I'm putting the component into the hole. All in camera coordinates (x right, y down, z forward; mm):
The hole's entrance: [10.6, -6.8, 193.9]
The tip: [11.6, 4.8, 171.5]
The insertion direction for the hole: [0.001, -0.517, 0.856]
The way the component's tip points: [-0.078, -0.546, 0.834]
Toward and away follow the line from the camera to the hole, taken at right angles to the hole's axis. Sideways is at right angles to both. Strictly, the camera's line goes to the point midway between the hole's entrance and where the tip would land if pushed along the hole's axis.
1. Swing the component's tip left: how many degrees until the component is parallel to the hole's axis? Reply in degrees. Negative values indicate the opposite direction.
-4

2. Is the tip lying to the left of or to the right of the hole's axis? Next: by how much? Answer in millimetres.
1.2 mm right

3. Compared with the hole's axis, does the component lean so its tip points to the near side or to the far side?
near side

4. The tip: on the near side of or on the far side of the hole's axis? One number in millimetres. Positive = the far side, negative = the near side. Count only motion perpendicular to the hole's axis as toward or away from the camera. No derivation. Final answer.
-1.6
